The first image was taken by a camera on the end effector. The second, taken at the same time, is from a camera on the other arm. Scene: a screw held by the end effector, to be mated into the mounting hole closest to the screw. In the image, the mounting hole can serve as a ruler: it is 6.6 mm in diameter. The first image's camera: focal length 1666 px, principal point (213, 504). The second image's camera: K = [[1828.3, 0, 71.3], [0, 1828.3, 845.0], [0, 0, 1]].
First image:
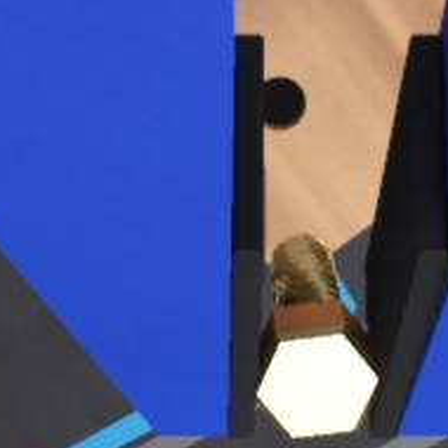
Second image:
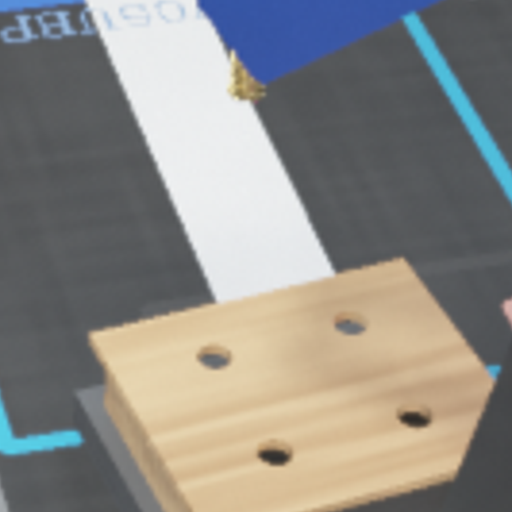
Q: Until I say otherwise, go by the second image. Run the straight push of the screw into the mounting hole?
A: Yes. It's lined up and straight, so push it straight in.
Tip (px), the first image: (301, 263)
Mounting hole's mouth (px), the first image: (279, 104)
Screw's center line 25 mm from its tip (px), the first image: (316, 376)
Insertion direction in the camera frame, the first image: [0.00, -0.49, 0.87]
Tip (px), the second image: (245, 92)
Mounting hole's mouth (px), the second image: (214, 356)
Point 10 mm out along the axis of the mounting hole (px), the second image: (219, 313)
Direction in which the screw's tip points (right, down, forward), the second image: [-0.03, 0.56, 0.83]
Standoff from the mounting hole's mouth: 53.9 mm
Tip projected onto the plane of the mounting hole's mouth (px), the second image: (215, 358)
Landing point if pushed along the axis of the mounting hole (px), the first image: (281, 103)
